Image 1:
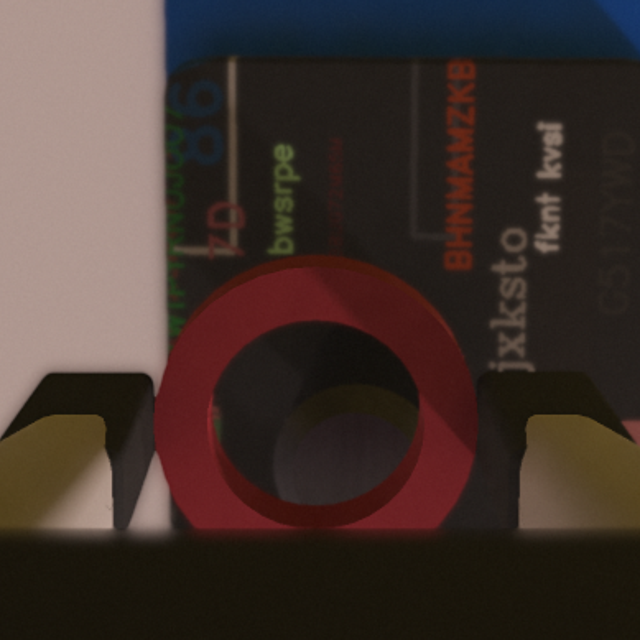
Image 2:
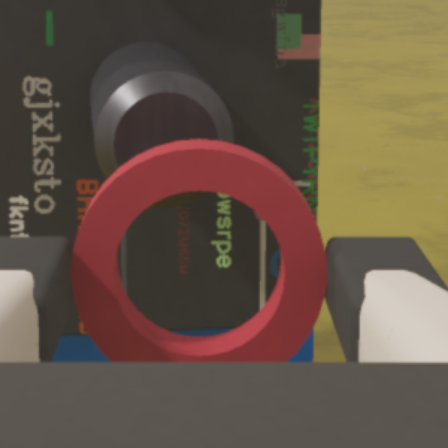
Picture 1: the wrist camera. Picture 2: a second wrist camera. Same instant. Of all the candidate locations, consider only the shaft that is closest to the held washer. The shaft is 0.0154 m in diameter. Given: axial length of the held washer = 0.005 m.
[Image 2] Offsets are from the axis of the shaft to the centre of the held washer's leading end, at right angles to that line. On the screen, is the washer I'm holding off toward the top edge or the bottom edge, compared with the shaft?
bottom
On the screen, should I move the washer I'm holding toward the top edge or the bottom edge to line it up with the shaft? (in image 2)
top
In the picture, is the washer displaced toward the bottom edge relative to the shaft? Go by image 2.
Yes
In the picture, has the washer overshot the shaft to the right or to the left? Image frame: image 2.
It has overshot to the right.
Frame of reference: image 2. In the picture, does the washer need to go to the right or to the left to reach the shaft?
It needs to go to the left.
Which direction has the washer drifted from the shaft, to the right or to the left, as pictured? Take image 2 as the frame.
It has drifted to the right.
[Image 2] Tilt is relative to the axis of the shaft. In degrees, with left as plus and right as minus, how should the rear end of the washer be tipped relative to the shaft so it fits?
-7°
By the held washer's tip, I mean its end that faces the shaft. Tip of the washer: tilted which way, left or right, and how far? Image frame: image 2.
7° to the right
